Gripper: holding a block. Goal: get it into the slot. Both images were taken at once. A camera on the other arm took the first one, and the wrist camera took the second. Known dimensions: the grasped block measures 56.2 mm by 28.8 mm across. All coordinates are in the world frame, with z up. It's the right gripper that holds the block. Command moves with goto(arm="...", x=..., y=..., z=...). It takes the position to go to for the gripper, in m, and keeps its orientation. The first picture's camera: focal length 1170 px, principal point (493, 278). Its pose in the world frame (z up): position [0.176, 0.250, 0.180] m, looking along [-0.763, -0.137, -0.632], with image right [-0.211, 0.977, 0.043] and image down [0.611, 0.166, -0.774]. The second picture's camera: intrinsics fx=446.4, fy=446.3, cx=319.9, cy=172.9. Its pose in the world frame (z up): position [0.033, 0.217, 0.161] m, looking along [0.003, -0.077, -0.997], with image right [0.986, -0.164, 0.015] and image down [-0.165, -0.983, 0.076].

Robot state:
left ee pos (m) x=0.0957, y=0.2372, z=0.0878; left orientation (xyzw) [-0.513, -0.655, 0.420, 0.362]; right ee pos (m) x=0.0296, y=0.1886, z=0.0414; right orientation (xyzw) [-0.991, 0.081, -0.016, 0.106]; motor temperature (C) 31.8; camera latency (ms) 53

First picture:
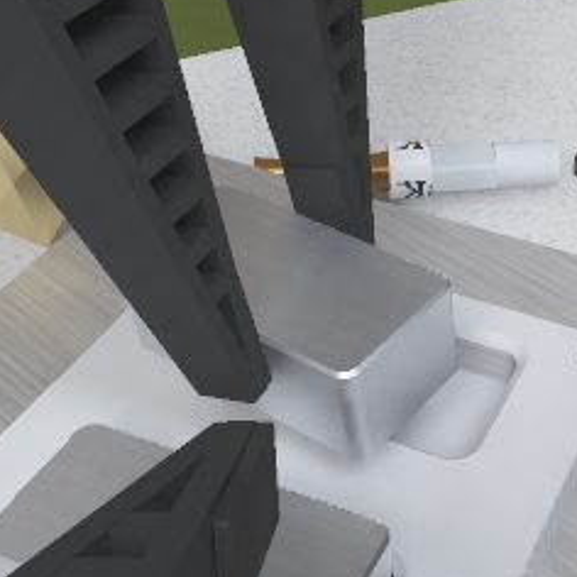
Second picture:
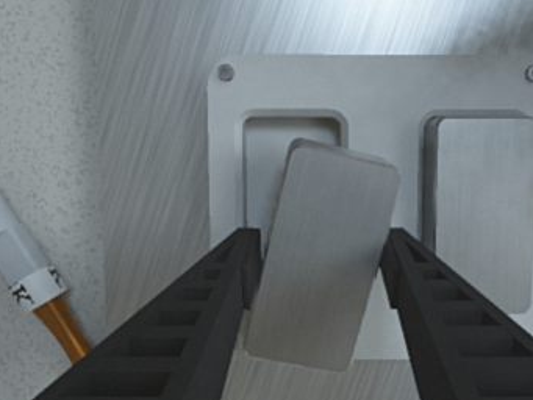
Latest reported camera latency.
53 ms
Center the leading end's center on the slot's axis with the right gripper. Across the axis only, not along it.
goto(arm="right", x=0.0235, y=0.1974, z=0.0414)
